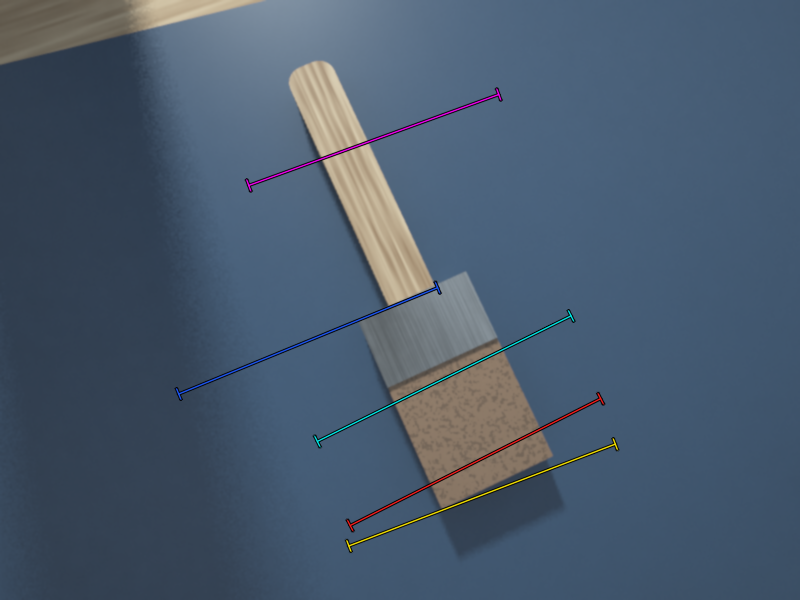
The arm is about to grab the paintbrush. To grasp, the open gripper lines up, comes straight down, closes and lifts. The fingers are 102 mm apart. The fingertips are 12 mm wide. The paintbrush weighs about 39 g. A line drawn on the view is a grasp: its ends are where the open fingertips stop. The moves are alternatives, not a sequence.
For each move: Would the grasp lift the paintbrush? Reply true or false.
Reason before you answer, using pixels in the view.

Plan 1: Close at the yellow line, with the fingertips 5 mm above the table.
Open fingertips: (348, 545) and (615, 444)
Way in: clear.
The fingers overlap it by 7 mm from their tips.
They only catch its edge, so the first finger pushes it aside.
Answer: false

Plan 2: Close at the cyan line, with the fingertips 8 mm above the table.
Open fingertips: (317, 441) and (571, 315)
Way in: clear.
The fingers overlap it by 5 mm from their tips.
Width at the pads: 42 mm
Once gripped, the pads press on it head-on.
Weight: about 39 g
Center of mass: (413, 302), 28 mm horizontally from the middle of where it's gripped
The pads can hold that.
Answer: true

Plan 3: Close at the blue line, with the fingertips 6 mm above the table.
Open fingertips: (178, 393) and (437, 287)
Way in: a finger hits the paintbrush at (445, 299).
Answer: false
